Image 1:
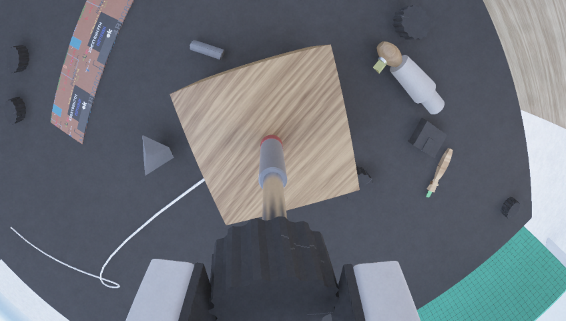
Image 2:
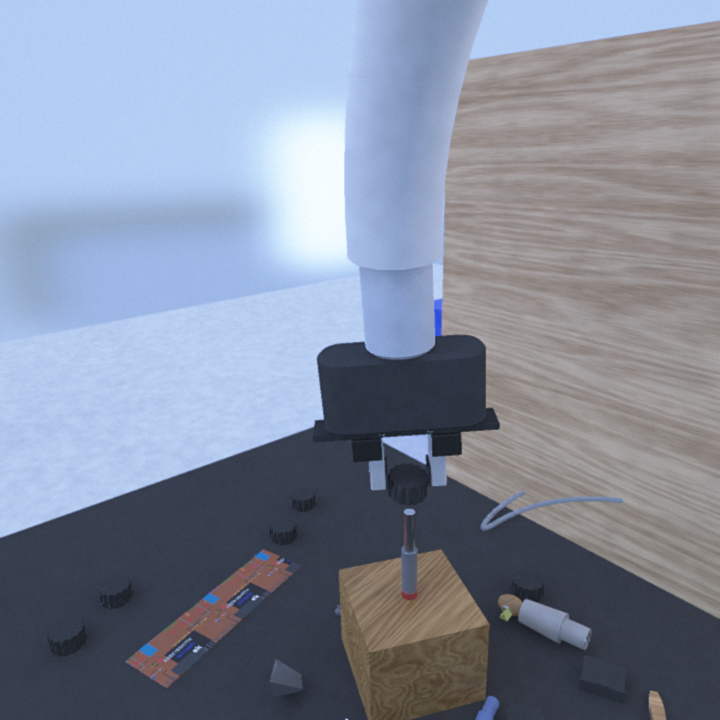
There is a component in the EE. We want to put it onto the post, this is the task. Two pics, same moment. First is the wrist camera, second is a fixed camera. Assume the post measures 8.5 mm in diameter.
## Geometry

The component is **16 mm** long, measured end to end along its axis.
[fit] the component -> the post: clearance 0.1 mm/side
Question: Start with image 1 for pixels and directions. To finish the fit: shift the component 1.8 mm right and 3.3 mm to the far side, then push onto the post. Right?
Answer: No. Swing the component's back end 4° left and 8° to the near side, pivoting on its leading end. Then make that move, and slide it straight on.
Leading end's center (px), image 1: x=269, y=256
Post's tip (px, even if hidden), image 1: x=275, y=230
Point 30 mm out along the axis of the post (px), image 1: x=279, y=308
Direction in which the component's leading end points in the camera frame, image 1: [-0.12, -0.53, 0.84]
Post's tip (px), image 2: x=409, y=511
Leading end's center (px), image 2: x=406, y=492
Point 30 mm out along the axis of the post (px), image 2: x=409, y=477
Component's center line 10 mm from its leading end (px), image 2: x=407, y=482
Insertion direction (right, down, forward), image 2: [0.02, 0.94, 0.33]
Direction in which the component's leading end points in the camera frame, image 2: [-0.04, 0.88, 0.46]
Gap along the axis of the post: 15.2 mm
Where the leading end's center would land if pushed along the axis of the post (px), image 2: x=406, y=509
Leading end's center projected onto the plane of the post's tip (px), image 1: x=269, y=222
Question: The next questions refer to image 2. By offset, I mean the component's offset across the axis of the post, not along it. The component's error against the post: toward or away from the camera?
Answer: Away
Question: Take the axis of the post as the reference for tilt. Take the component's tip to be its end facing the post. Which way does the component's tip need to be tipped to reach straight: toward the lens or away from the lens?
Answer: Toward the lens, by 8°.
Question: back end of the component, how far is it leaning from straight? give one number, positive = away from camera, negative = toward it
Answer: -8°
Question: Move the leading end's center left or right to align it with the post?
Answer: Right
